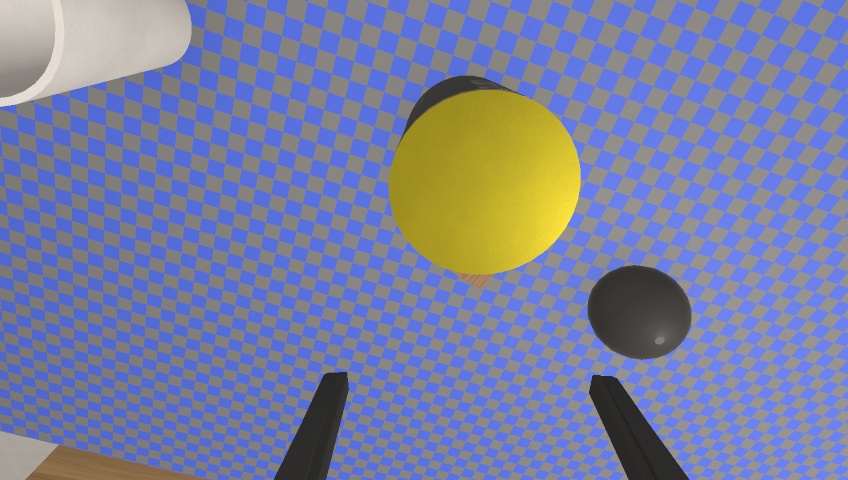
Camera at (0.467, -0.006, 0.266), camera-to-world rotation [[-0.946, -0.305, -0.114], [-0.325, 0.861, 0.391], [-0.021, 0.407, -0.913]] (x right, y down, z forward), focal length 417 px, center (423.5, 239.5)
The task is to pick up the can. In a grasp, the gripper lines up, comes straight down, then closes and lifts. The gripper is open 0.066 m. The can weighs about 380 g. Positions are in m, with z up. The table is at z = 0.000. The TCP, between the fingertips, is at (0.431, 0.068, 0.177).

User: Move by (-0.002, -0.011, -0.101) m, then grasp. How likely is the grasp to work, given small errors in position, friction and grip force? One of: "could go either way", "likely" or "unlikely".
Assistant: unlikely
